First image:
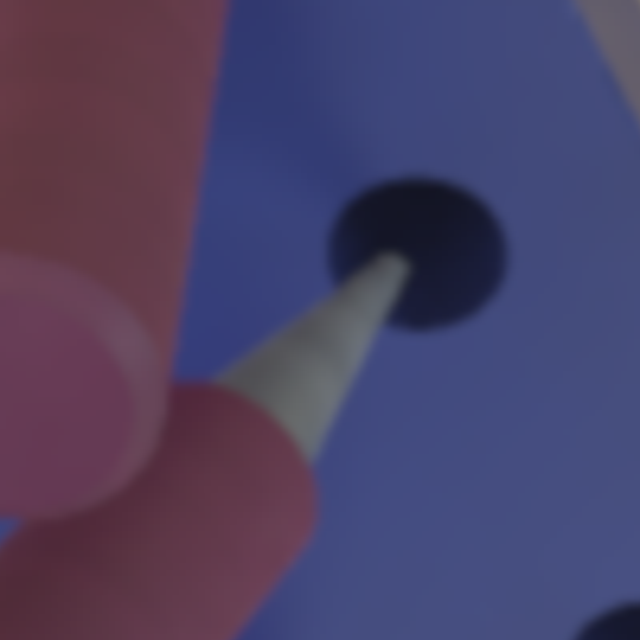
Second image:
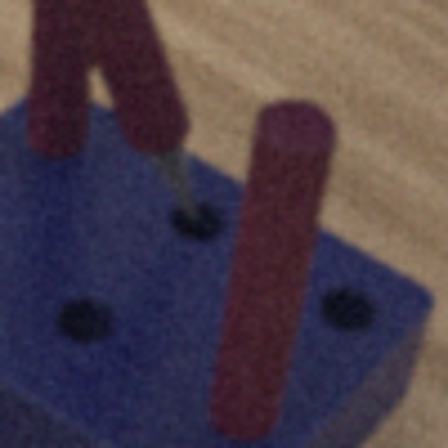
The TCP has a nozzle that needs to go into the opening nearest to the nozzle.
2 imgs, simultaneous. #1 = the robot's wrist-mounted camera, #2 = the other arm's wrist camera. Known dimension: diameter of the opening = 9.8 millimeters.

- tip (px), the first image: x=391, y=267
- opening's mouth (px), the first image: x=416, y=255
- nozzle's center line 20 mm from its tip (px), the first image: x=239, y=447
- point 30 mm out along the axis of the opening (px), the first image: x=411, y=577
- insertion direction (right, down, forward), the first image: [0.21, -0.45, 0.87]
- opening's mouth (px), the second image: x=197, y=221
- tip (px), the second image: x=191, y=216
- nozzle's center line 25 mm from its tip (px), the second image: x=154, y=120
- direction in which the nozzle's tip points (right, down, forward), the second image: [0.31, 0.47, 0.83]
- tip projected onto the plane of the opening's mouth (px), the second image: x=190, y=222
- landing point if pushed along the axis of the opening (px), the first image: x=392, y=253

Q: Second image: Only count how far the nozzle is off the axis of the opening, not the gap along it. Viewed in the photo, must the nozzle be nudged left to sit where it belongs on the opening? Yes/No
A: No

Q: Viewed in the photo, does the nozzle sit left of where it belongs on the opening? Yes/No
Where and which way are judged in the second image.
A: Yes

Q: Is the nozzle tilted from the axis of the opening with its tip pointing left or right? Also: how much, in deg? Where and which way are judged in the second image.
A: 18 deg right

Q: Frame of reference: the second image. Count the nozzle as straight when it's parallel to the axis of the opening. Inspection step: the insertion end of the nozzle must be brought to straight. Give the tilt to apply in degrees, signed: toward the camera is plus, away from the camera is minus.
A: 11°

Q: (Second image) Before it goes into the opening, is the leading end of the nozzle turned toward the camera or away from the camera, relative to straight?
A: away
